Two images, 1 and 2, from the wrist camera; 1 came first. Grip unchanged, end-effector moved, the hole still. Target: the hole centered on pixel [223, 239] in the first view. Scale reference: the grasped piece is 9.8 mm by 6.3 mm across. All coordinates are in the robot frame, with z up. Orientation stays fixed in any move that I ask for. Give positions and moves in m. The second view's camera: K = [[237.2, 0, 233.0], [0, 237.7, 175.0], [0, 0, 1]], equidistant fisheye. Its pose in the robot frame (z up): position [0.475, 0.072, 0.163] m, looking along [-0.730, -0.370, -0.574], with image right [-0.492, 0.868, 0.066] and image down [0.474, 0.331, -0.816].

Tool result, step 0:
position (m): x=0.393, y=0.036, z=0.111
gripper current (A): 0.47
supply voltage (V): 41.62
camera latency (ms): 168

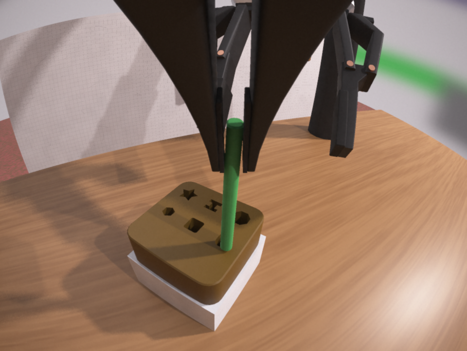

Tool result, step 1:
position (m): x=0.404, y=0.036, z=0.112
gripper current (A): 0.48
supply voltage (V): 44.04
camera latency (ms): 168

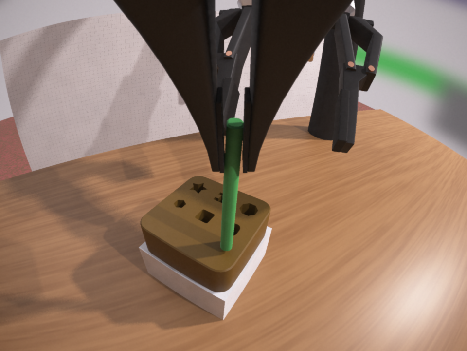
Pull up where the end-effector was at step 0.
x=0.393, y=0.036, z=0.111
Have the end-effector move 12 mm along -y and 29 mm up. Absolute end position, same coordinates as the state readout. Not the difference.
x=0.404, y=0.024, z=0.141
